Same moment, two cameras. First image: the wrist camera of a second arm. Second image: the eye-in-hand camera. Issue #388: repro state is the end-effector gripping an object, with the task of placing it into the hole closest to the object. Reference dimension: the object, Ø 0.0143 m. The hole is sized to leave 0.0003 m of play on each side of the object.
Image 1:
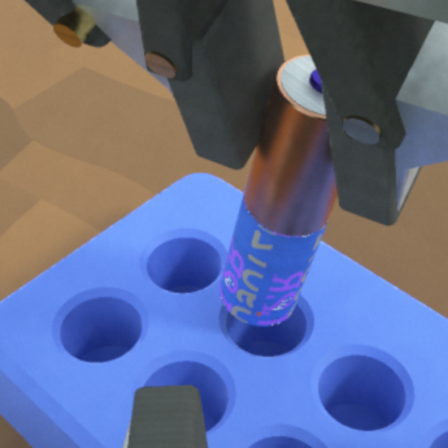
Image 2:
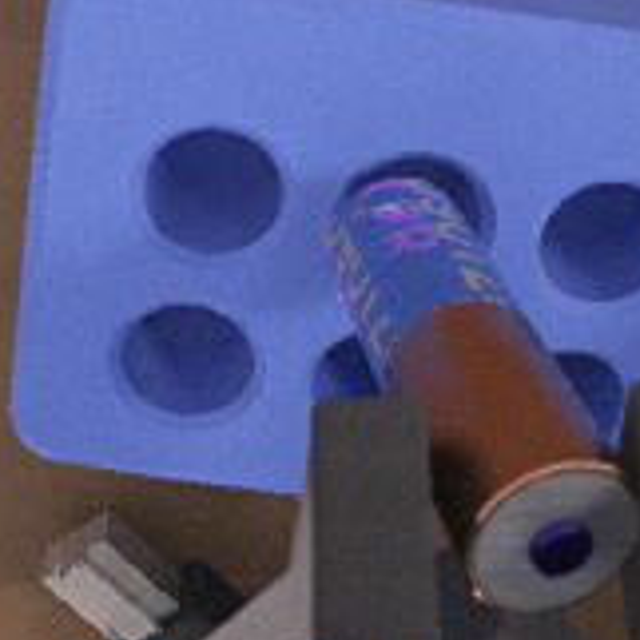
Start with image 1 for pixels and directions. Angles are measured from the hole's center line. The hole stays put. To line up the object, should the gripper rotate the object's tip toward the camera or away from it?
Rotate the tip 5° toward the camera.

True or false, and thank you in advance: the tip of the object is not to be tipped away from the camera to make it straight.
True

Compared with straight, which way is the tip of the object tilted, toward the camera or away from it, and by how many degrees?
Away from the camera, 5°

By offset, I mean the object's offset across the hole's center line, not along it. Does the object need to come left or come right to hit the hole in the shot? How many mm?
Right, 1.8 mm

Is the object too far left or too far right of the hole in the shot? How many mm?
Left, 1.8 mm

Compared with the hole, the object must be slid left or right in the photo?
Right

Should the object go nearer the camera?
Yes

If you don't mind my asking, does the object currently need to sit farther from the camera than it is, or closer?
closer

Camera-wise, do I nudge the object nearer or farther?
nearer

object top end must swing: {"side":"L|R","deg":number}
{"side":"L","deg":10}

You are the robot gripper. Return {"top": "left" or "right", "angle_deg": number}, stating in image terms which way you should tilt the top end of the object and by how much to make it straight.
{"top": "left", "angle_deg": 10}
